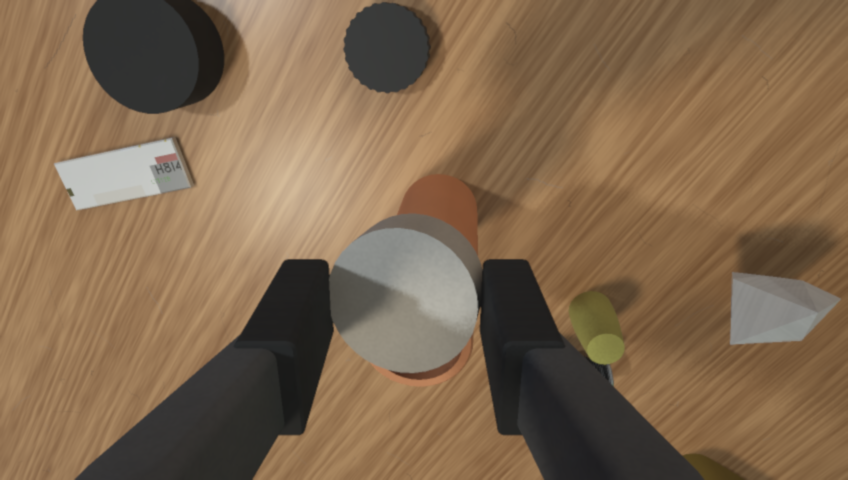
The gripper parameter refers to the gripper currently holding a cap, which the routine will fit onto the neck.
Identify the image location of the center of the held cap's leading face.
x=415, y=280
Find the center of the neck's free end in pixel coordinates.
x=416, y=341
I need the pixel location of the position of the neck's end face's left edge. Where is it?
x=362, y=331
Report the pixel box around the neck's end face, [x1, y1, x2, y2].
[362, 293, 470, 385]
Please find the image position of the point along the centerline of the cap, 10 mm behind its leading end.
x=405, y=295
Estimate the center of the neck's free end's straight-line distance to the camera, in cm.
14.2 cm
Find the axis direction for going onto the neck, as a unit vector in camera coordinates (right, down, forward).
[0.08, -0.39, 0.92]
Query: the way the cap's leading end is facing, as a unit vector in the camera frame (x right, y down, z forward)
[0.21, -0.26, 0.94]
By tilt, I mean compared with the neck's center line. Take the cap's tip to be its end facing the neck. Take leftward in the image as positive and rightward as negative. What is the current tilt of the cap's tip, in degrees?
-8.2°
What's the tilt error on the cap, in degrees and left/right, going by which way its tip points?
8.2° right
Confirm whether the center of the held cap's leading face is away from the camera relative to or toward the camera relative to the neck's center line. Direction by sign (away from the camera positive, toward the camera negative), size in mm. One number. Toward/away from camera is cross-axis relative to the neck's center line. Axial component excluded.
-19.3
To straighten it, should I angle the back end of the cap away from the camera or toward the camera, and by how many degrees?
Away from the camera, 5.8 degrees
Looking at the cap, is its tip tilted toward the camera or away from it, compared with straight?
away
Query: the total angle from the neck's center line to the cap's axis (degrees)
10.0 degrees
